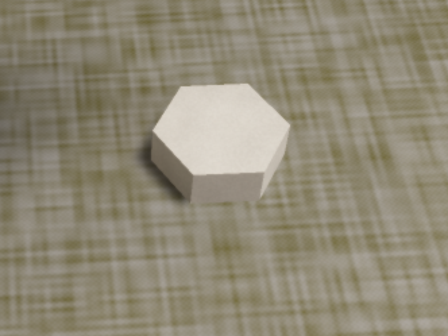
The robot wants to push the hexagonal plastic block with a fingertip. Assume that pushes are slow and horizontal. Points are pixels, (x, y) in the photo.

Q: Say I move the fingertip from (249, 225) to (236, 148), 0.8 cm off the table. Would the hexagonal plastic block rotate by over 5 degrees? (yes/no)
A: yes
